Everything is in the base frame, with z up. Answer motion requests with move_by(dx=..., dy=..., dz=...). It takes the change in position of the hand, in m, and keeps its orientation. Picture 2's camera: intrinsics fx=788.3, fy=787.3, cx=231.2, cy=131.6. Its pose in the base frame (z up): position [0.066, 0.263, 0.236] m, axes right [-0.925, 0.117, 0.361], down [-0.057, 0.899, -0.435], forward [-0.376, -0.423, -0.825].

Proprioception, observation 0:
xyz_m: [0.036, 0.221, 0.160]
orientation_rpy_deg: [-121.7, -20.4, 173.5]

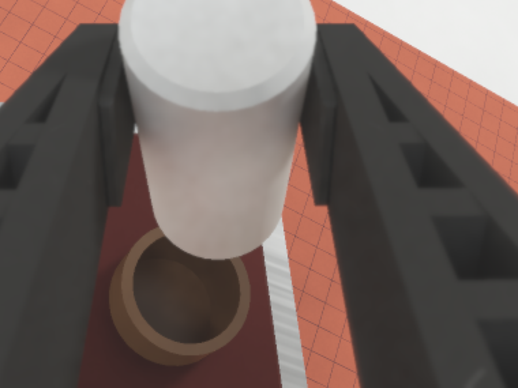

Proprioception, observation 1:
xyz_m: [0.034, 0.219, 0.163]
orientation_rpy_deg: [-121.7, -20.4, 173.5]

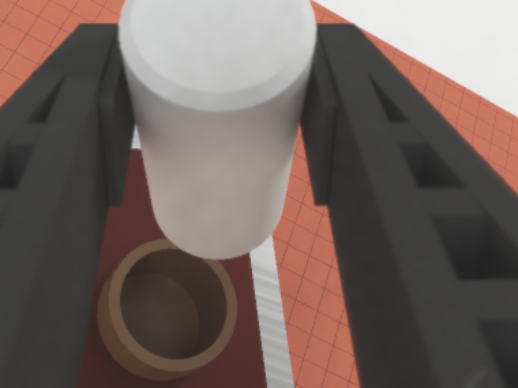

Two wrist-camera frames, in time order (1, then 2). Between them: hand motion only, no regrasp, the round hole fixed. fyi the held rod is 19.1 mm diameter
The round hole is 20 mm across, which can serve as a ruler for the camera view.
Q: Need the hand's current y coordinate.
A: 0.219 m
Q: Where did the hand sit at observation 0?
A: [0.036, 0.221, 0.160]
